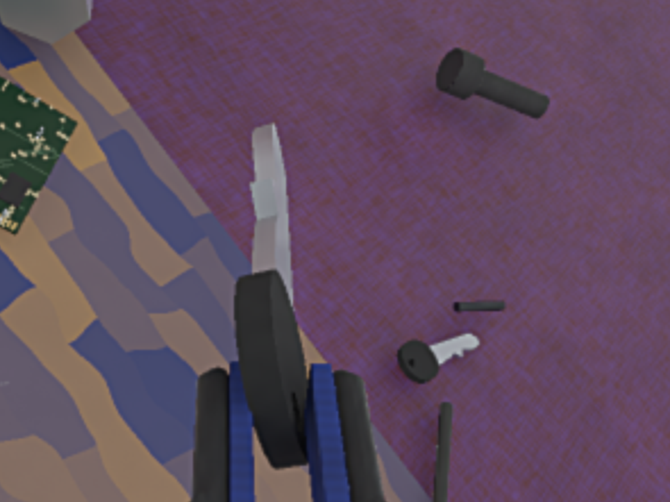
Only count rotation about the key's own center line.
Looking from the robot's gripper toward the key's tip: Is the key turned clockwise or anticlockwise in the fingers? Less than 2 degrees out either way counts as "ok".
Anticlockwise

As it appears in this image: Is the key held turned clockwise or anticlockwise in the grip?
Anticlockwise
